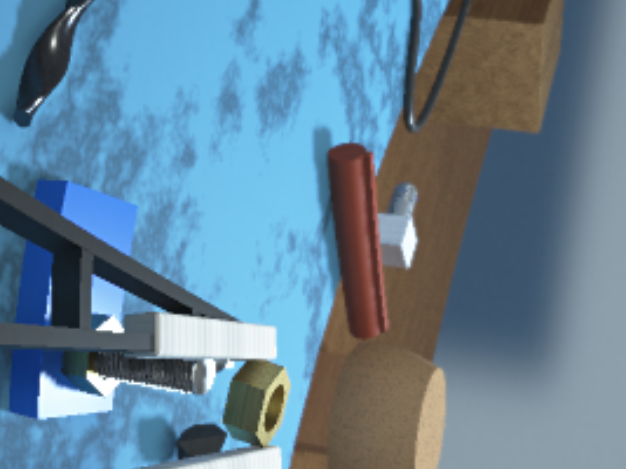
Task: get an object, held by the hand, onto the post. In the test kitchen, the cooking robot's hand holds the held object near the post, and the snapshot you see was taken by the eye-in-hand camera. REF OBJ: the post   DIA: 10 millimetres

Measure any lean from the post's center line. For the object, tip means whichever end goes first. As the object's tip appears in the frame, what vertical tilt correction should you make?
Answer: Tip tilted down
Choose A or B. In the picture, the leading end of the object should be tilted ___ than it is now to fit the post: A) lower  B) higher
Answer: A
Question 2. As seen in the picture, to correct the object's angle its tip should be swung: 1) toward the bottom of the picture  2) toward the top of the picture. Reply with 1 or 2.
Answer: 1
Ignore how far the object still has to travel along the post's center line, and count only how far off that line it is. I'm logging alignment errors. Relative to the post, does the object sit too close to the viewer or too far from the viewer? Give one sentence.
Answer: It sits too far from the viewer.
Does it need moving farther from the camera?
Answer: No.
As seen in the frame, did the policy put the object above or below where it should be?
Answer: Below
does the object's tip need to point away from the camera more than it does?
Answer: yes
